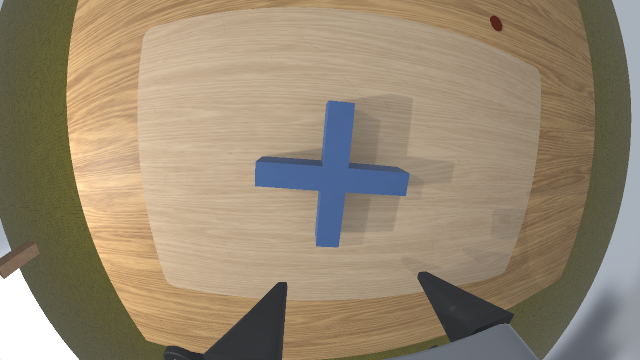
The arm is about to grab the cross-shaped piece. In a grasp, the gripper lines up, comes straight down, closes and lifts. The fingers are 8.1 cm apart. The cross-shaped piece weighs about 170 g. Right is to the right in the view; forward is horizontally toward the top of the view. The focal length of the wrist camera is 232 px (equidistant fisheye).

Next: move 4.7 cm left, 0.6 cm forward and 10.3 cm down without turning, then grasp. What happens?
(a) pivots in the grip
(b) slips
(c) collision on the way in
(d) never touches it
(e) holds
c
